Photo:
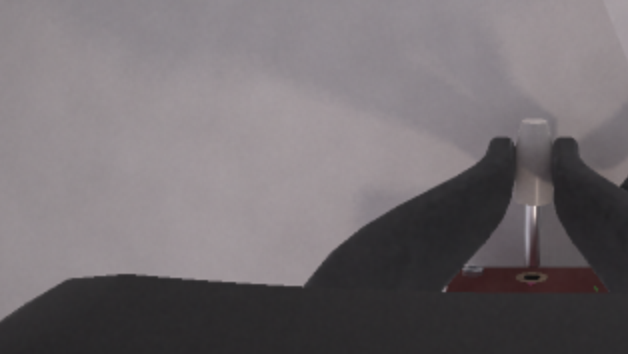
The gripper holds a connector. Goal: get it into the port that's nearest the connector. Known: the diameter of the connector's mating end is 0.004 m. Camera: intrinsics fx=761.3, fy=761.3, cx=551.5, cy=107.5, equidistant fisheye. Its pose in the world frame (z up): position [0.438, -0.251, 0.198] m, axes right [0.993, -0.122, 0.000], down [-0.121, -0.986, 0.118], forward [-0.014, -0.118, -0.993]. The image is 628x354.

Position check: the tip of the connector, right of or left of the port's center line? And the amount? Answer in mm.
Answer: 0 mm

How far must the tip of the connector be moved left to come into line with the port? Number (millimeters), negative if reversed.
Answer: 0

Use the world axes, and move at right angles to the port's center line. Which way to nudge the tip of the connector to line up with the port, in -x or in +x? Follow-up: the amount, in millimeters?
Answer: 0 mm

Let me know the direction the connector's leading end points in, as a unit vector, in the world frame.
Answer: [-0.14, -0.99, -0.06]

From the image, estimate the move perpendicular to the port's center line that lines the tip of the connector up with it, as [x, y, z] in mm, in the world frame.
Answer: [-0.1, 0.0, 1.0]

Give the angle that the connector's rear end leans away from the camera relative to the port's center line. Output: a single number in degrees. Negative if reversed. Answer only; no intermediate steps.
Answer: -4

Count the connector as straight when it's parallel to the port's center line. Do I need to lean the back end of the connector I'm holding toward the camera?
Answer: No.

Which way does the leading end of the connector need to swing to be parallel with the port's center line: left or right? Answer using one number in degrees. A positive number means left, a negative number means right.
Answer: -1

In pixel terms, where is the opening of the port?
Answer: (531, 277)

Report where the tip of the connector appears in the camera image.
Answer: (532, 266)

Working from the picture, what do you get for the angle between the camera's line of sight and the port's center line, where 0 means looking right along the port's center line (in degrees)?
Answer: 70°

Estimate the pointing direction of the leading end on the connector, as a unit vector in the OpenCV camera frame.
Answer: [-0.02, 0.98, 0.18]

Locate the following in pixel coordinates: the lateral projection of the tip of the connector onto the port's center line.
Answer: (531, 267)

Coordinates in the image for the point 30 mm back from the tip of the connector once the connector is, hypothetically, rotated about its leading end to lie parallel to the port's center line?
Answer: (531, 152)

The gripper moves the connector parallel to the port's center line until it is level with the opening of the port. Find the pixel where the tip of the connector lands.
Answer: (532, 276)
